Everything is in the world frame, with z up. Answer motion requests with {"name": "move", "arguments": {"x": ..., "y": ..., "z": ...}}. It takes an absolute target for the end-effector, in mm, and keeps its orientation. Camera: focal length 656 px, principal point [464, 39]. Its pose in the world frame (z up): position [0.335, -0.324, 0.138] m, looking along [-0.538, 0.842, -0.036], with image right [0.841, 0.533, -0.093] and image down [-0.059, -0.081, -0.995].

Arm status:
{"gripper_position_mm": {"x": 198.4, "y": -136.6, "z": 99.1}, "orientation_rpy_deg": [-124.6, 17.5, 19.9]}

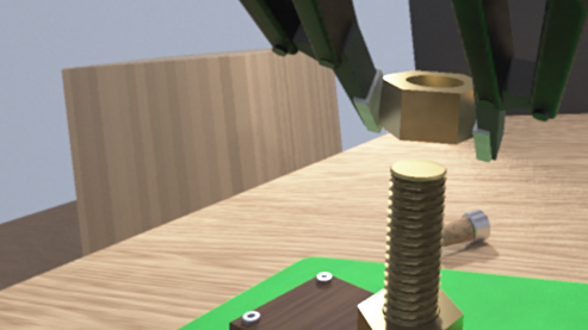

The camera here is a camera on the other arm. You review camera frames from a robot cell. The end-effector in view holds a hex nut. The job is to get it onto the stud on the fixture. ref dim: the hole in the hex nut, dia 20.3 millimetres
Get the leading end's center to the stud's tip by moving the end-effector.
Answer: {"name": "move", "arguments": {"x": 196.4, "y": -143.3, "z": 87.4}}
